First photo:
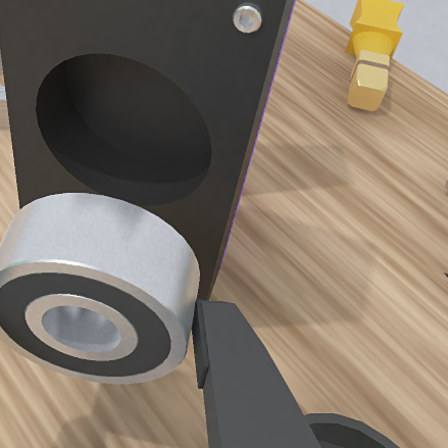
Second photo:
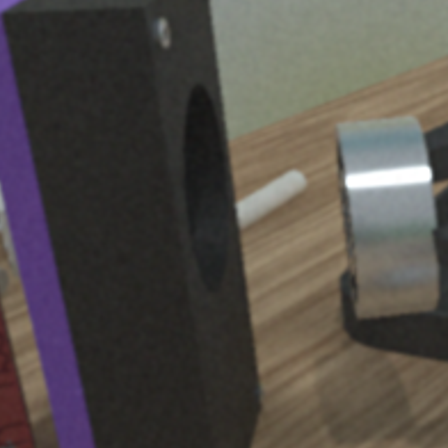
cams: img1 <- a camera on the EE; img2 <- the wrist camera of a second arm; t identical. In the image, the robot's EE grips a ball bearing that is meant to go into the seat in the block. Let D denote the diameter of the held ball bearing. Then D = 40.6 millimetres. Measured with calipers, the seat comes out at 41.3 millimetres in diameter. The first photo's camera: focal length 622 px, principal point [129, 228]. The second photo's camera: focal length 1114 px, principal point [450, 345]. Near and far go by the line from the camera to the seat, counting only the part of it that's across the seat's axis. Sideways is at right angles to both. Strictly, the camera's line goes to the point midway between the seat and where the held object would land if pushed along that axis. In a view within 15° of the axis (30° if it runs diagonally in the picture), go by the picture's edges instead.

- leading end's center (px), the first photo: [101, 263]
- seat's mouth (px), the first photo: [120, 137]
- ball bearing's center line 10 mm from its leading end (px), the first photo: [89, 303]
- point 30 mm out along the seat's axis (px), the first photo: [64, 233]
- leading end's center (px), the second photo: [347, 222]
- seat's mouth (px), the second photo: [208, 189]
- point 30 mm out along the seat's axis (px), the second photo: [358, 183]
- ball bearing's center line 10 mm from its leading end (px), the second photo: [394, 217]
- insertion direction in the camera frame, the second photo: [-1.00, 0.04, 0.00]
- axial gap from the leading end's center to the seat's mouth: 26.5 mm
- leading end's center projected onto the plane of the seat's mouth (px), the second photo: [220, 227]
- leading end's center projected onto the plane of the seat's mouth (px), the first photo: [144, 179]
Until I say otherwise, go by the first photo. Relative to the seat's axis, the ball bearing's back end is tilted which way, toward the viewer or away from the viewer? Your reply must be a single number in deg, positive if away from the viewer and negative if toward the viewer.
-3
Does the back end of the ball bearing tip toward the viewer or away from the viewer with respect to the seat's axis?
toward
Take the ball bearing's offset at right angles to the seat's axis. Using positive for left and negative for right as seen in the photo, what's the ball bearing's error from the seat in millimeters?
-9.4 mm
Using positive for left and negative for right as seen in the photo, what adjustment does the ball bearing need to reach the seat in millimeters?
+9.4 mm
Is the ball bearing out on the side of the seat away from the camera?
Yes
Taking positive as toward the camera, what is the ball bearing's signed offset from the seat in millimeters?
-8.2 mm
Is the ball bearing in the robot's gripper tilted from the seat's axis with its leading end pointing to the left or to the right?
left
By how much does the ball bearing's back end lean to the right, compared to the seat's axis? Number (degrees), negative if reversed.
8
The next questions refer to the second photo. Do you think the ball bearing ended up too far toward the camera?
No
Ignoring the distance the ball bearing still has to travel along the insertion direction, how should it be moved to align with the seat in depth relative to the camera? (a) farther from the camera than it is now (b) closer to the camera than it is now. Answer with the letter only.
b
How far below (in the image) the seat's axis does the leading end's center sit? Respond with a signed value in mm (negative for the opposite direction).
7.8
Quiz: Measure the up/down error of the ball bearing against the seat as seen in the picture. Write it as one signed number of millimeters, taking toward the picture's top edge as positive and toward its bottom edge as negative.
-7.8 mm
